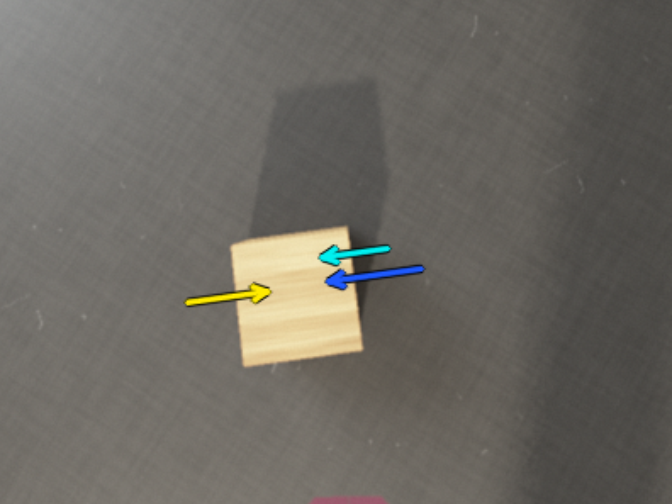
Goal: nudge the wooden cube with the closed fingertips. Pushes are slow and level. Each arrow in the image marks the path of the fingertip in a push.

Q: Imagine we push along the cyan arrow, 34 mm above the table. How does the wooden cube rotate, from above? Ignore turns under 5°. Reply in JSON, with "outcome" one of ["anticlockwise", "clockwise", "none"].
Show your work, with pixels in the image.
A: The push goes from (387, 248) to (322, 257).
In the image, it goes mostly left.
The center of mass is at (300, 290).
The push's line passes above the center of mass.
Pushing left, above the center of mass, turns it counterclockwise.
Answer: {"outcome": "anticlockwise"}
